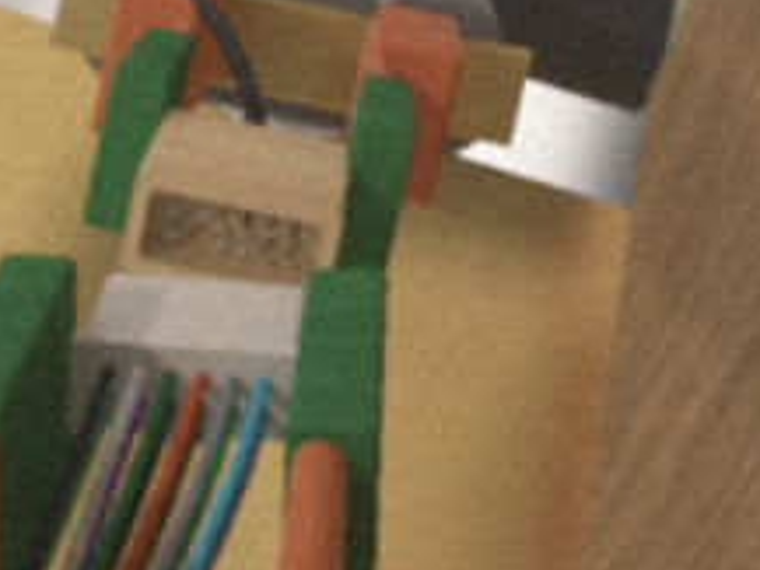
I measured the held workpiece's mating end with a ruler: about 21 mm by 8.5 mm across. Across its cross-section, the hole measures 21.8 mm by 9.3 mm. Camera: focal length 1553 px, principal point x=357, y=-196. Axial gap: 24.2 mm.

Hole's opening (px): x=230, y=242
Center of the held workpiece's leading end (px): x=206, y=316
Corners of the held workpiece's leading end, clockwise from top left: x=109, y=271, x=307, y=286, x=303, y=361, x=106, y=346
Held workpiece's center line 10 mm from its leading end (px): x=193, y=364
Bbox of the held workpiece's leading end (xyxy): [106, 271, 307, 361]
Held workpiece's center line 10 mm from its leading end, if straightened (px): x=192, y=365
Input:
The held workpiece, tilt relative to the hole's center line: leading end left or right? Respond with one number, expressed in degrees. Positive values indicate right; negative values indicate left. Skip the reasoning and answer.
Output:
0
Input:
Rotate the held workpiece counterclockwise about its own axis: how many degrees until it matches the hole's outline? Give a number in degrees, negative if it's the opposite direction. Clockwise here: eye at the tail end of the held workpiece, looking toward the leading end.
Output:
-9
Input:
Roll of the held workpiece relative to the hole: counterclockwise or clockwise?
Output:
Counterclockwise
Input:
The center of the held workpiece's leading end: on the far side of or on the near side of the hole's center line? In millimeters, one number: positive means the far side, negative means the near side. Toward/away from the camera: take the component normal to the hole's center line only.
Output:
-3.0
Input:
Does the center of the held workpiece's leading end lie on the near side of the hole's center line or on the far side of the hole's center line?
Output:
Near side
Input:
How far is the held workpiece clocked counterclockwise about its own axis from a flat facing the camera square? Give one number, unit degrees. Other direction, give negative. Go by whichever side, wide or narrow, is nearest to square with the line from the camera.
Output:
+12
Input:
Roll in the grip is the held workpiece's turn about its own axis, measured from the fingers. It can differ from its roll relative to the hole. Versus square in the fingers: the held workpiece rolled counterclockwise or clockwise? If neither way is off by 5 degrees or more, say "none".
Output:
none
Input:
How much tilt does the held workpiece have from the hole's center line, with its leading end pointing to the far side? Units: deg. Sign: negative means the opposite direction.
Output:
+1
